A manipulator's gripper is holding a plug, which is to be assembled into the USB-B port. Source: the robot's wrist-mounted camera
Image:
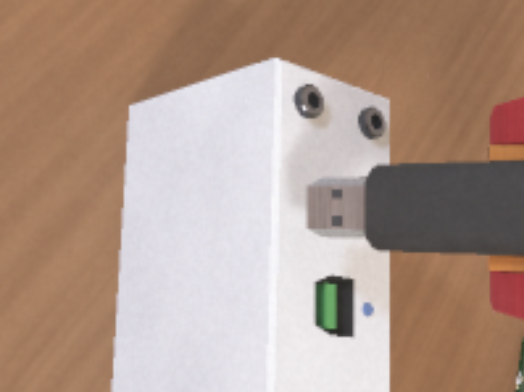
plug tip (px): (324, 207)
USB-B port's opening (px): (334, 305)
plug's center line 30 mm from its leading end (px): (508, 208)
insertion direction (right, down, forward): [-0.81, 0.16, 0.57]
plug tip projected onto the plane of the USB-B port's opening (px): (288, 214)
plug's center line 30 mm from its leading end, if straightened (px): (506, 170)

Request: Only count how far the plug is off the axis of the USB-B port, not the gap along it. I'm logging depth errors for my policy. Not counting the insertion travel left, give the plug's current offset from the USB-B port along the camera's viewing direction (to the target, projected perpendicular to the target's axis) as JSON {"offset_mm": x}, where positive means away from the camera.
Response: {"offset_mm": -6.1}

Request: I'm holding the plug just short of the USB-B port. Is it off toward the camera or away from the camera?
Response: It's off toward the camera.

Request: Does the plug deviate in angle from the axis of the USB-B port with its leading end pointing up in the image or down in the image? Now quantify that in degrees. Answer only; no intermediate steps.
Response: up, 9°

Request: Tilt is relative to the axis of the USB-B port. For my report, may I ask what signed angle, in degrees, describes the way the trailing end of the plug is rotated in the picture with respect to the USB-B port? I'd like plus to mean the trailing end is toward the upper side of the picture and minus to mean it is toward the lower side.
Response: -9°

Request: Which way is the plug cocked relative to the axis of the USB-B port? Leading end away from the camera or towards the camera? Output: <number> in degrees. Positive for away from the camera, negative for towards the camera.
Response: 1
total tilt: 9°
